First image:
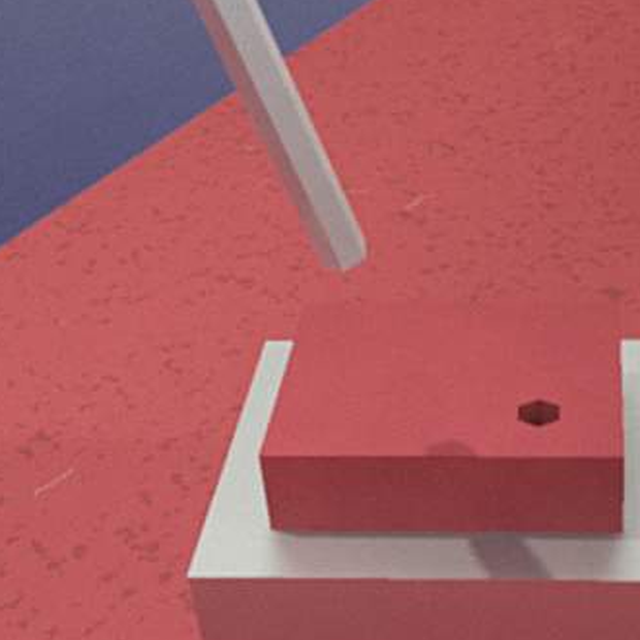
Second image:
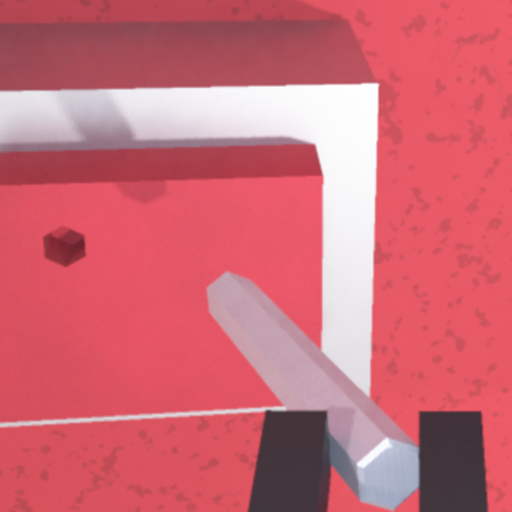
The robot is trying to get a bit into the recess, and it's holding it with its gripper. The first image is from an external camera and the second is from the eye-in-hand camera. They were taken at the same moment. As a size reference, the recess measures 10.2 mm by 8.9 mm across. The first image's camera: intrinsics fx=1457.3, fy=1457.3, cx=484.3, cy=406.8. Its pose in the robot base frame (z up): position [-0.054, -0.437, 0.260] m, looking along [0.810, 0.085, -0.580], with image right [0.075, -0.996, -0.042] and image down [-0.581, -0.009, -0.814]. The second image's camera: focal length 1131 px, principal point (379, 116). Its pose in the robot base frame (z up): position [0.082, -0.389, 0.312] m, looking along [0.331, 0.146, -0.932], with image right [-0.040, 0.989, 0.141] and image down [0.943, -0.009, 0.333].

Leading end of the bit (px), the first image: (346, 257)
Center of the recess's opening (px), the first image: (538, 412)
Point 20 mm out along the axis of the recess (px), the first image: (536, 332)
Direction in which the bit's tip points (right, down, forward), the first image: [0.28, 0.66, 0.70]
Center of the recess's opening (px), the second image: (64, 246)
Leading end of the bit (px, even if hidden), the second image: (229, 294)
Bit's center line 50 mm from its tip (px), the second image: (312, 387)
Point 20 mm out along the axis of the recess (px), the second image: (52, 289)
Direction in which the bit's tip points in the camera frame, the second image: [-0.36, -0.12, 0.92]
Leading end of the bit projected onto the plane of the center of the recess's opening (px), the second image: (225, 201)
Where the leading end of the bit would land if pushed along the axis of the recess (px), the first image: (366, 439)
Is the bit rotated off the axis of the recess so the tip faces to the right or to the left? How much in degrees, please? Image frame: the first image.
Right, 14°
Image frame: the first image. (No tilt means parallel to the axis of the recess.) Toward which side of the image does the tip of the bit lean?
Right
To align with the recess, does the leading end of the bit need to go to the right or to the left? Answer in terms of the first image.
Right
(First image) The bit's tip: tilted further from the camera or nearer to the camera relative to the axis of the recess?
Further
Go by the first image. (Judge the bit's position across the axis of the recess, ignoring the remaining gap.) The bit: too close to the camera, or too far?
Too close
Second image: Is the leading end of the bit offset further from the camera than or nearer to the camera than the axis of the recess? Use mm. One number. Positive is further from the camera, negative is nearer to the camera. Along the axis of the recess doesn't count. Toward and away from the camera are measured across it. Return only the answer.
-14.8
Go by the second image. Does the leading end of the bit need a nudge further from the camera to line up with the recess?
Yes
